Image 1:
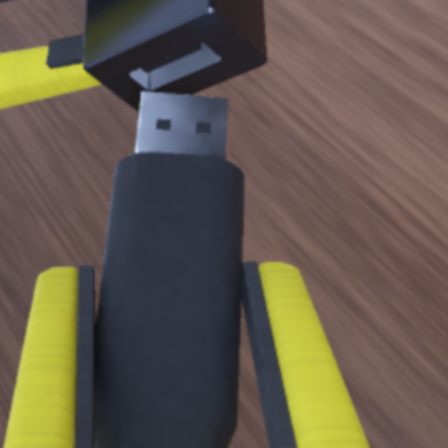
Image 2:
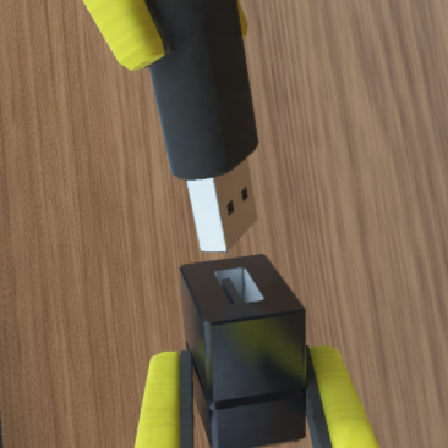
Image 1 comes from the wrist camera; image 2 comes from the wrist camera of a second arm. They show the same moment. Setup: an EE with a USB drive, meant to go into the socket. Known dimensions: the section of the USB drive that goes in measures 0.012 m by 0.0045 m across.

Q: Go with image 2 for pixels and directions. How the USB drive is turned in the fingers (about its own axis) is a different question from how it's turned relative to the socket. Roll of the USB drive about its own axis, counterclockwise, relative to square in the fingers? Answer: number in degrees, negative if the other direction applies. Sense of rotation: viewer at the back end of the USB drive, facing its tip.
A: -0.5
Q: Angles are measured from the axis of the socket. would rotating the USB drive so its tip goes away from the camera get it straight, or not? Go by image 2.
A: no
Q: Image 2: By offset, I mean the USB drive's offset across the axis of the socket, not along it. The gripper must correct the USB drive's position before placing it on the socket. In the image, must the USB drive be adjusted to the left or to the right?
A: To the right
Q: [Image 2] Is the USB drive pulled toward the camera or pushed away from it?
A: pushed
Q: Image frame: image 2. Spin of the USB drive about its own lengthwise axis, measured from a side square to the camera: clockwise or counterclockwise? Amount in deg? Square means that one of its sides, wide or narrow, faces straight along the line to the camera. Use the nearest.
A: 28.1° clockwise
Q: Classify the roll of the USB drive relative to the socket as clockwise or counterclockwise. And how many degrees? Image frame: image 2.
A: 37.2° clockwise
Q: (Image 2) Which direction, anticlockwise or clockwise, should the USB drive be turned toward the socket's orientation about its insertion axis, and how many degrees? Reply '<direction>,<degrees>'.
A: anticlockwise,37.2
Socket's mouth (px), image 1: [174, 66]
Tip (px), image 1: [185, 104]
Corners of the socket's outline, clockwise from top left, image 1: [128, 73], [201, 41], [222, 59], [149, 90]
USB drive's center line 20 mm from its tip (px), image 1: [175, 225]
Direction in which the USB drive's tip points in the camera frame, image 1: [0.10, -0.82, 0.57]
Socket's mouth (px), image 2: [237, 284]
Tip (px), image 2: [230, 235]
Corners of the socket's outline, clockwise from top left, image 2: [213, 271], [244, 267], [264, 299], [230, 304]
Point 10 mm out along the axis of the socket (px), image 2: [235, 224]
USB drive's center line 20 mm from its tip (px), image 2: [206, 106]
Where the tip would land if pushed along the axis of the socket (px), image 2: [232, 280]
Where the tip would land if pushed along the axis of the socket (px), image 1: [184, 60]
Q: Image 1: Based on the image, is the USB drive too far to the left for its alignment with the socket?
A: No
